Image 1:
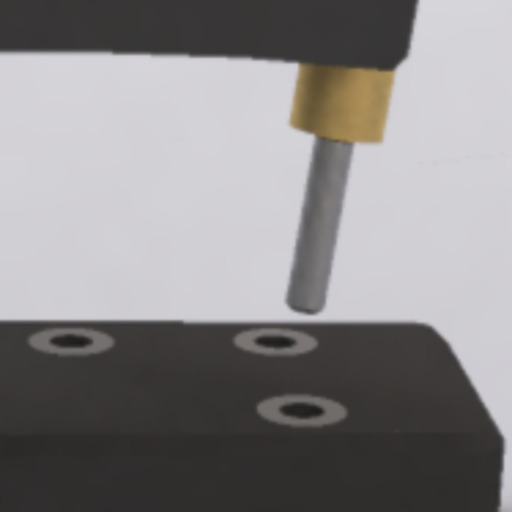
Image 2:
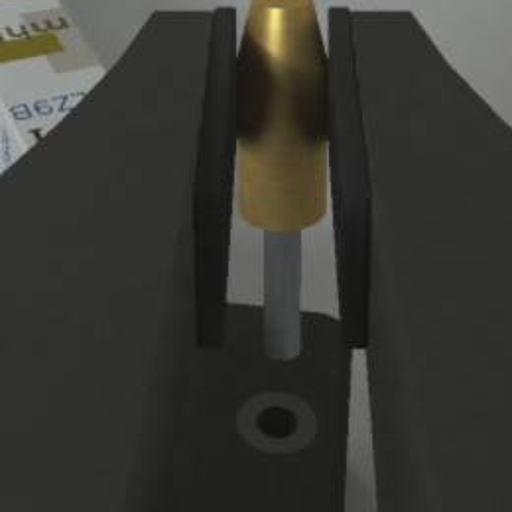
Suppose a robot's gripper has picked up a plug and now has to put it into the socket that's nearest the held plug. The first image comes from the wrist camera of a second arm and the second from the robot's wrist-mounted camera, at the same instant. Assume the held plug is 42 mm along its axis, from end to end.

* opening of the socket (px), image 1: (301, 411)
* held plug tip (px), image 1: (303, 310)
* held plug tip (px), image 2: (282, 353)
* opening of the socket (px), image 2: (277, 422)
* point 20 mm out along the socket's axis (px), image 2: (289, 285)
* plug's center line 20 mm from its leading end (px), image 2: (282, 191)
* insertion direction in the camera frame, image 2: [-0.06, 0.89, 0.46]
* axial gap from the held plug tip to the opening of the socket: 10.6 mm
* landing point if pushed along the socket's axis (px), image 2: (276, 423)
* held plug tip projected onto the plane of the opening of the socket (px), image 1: (299, 410)
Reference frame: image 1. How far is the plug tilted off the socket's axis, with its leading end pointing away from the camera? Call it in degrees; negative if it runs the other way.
-6
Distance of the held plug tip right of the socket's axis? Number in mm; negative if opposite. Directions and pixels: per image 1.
-0.2
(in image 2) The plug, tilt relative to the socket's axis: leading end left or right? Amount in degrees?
4° right
